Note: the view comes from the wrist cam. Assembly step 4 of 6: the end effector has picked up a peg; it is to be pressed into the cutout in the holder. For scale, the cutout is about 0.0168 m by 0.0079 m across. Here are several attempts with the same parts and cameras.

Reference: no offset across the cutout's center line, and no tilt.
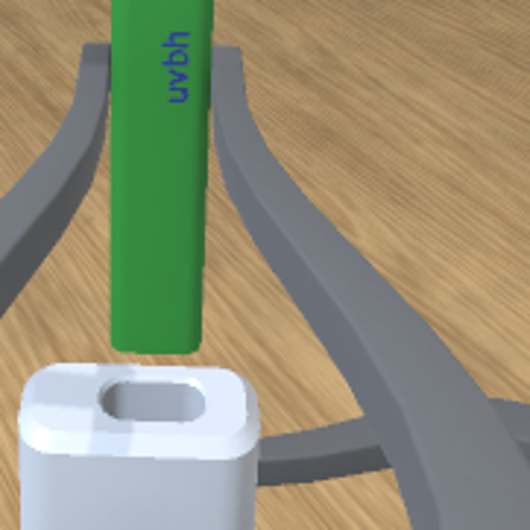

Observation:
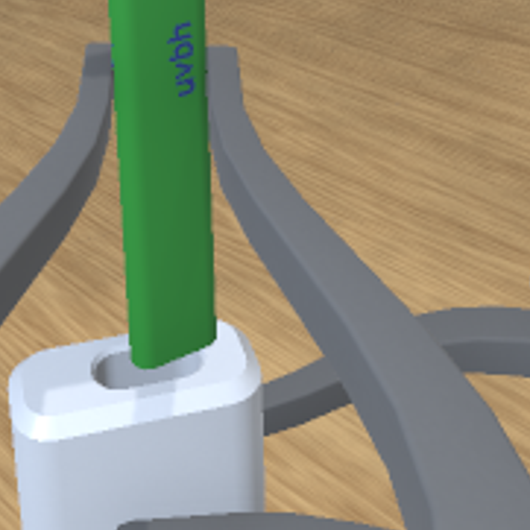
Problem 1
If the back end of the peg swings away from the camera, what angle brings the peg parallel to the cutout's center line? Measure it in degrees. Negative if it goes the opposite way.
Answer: +1
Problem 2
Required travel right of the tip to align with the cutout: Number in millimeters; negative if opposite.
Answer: -4.2
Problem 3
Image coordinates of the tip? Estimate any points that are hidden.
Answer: [173, 345]

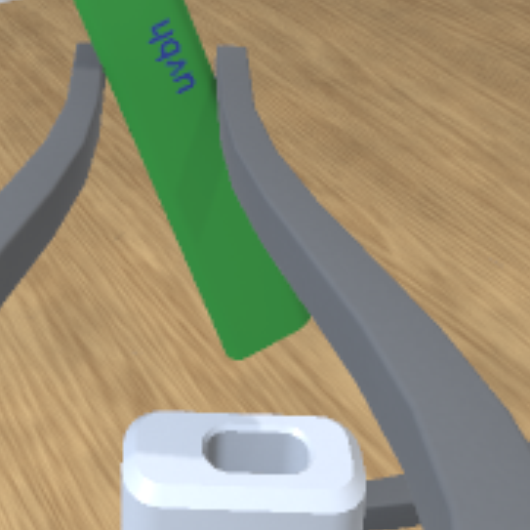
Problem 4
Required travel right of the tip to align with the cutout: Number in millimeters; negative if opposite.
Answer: -0.4
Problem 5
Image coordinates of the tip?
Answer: [267, 331]

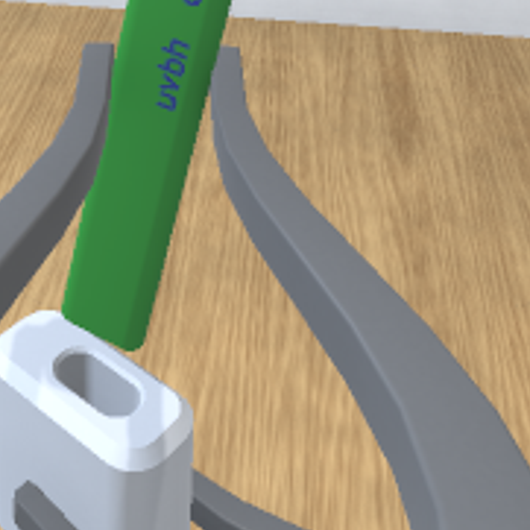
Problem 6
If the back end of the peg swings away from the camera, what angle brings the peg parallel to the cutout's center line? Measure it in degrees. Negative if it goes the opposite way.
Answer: +4
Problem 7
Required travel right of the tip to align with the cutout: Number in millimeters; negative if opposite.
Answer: -0.8
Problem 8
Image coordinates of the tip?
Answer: [102, 323]

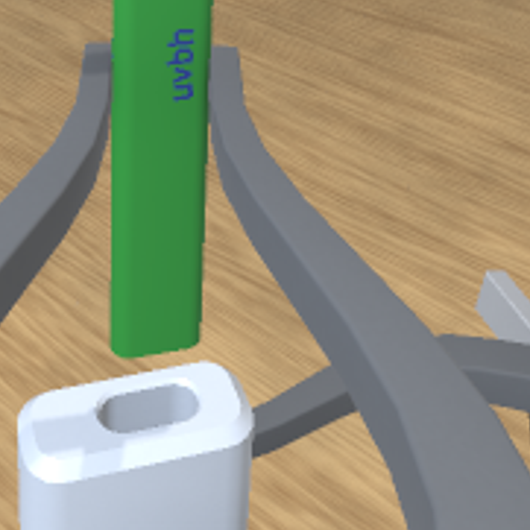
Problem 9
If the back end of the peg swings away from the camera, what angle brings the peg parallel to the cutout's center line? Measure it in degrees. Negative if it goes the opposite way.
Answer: 0
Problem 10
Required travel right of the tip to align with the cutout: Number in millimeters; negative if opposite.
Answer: -0.8
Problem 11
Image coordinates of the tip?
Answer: [155, 340]

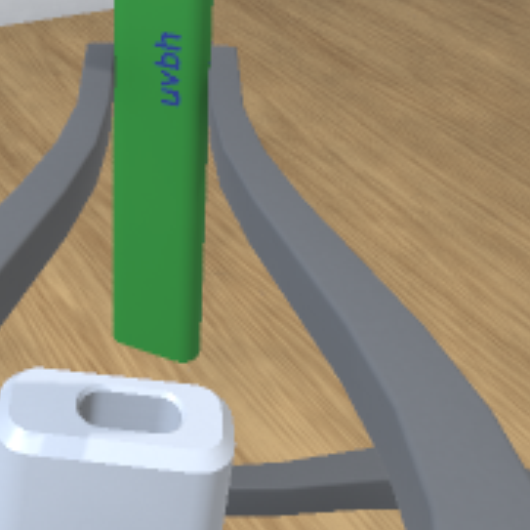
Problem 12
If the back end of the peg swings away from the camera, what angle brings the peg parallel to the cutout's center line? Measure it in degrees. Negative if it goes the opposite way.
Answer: +4
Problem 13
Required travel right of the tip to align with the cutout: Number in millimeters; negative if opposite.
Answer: -2.5
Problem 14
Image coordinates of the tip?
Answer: [155, 340]

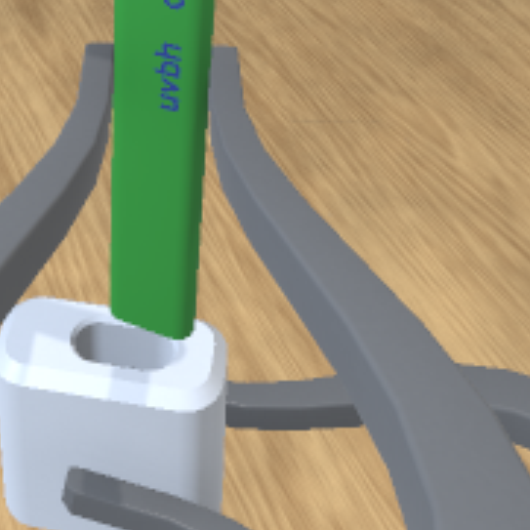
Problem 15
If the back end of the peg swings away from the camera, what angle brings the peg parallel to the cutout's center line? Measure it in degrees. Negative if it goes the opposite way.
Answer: 0
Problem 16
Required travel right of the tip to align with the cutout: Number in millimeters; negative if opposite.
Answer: -4.7
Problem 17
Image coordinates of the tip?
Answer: [151, 316]

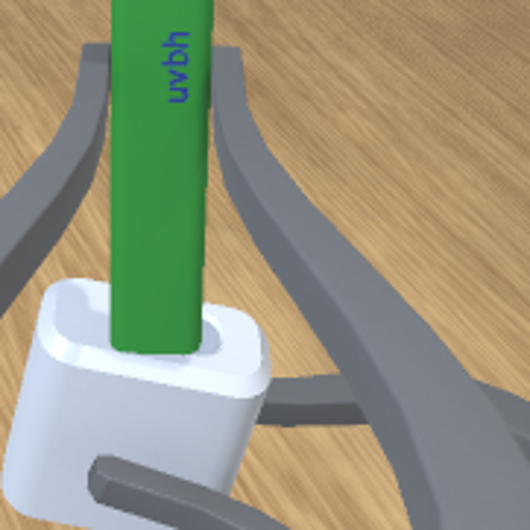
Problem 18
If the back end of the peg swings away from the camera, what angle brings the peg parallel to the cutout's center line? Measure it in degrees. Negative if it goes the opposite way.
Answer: -1
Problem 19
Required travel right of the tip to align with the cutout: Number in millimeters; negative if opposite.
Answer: +2.0
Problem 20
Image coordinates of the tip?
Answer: [155, 340]
